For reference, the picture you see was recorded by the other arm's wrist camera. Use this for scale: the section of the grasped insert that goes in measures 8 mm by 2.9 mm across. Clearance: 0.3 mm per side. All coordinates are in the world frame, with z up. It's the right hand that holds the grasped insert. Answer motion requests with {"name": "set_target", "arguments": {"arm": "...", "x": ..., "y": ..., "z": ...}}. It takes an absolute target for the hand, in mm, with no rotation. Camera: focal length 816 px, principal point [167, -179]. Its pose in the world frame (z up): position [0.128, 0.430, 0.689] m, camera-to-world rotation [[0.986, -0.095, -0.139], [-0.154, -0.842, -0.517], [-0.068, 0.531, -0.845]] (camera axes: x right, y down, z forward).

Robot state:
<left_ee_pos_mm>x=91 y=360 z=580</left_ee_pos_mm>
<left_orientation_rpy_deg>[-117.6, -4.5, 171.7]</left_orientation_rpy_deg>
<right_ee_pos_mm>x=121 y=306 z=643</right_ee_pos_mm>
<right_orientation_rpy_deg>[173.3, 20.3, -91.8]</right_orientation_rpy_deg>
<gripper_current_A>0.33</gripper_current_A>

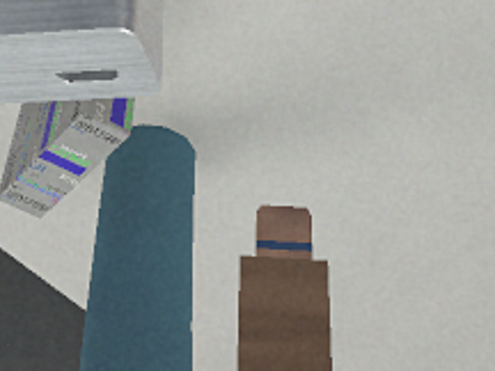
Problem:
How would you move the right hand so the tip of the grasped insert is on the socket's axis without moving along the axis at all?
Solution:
{"name": "set_target", "arguments": {"arm": "right", "x": 97, "y": 333, "z": 652}}
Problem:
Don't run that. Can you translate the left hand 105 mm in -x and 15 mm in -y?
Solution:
{"name": "set_target", "arguments": {"arm": "left", "x": -14, "y": 345, "z": 580}}
